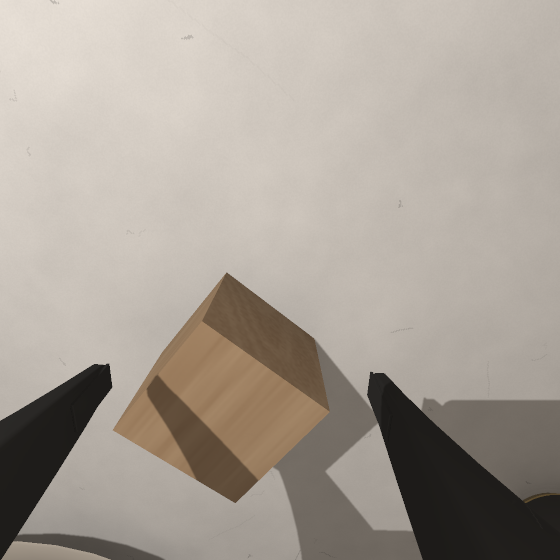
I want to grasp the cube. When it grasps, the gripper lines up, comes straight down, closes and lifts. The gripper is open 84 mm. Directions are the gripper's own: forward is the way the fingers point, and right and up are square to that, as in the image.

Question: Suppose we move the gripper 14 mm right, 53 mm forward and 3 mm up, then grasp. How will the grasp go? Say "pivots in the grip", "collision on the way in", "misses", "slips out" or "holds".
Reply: collision on the way in

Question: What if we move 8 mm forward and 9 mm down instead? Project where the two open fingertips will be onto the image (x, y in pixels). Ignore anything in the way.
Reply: (123, 384) and (359, 391)
